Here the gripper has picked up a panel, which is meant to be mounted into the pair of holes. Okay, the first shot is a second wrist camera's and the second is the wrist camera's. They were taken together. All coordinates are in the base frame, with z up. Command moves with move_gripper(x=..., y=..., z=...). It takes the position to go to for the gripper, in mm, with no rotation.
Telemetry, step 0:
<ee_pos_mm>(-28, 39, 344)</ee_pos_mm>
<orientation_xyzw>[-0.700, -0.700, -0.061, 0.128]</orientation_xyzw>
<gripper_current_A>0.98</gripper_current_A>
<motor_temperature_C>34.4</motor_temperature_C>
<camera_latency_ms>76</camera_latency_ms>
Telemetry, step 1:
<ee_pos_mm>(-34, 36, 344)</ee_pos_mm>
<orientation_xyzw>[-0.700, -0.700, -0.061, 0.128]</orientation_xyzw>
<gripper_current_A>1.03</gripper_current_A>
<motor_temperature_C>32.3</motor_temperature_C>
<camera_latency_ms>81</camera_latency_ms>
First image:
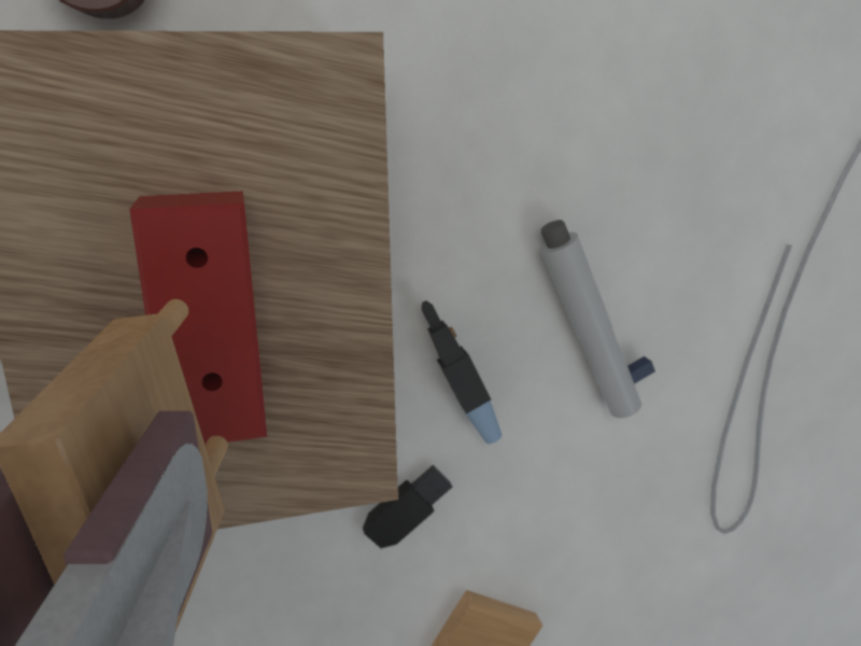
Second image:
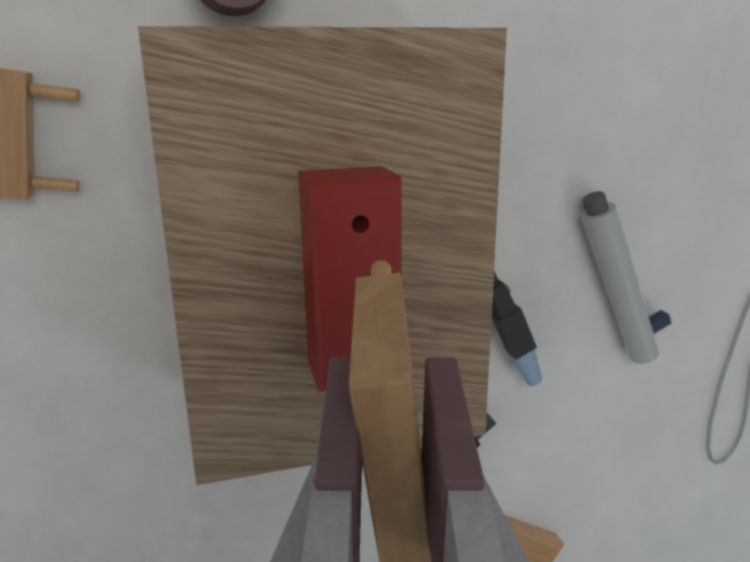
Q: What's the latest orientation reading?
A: [-0.700, -0.700, -0.061, 0.128]

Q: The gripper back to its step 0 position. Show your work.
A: Now at (-34, 36, 344)
Move by (6, 3, 0)
x: -34 + 6 = -28
y: 36 + 3 = 39
z: 344 + 0 = 344
Answer: move_gripper(x=-28, y=39, z=344)
